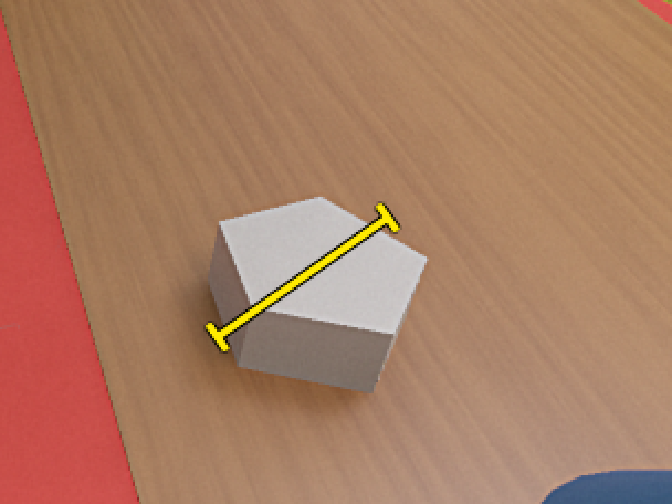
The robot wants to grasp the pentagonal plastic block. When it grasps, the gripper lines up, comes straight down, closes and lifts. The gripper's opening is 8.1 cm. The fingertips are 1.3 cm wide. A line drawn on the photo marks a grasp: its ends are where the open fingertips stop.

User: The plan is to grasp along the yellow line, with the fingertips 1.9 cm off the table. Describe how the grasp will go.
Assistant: It's held firmly, and lifts cleanly.
